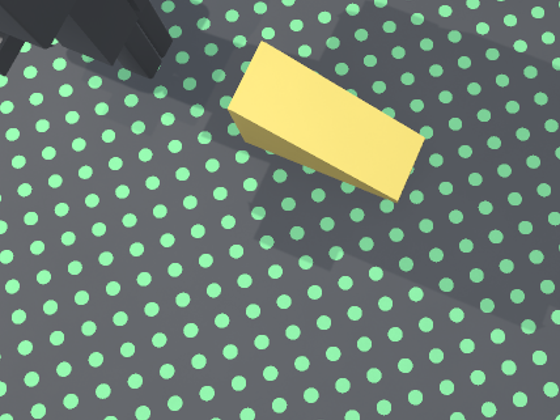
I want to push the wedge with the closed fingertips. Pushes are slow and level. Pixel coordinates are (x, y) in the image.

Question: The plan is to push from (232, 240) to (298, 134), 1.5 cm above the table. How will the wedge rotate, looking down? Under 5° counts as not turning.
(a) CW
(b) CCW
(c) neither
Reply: c
